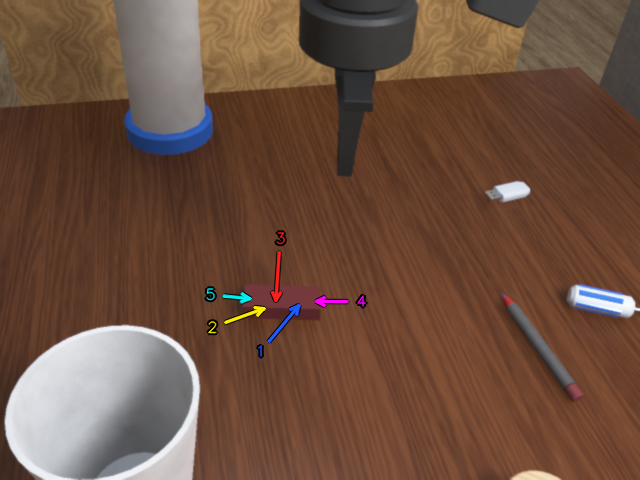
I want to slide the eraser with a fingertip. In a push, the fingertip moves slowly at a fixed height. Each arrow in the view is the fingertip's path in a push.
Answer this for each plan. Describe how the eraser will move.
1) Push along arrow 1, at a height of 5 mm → It slides, and turns counterclockwise by about 25° (seen from above).
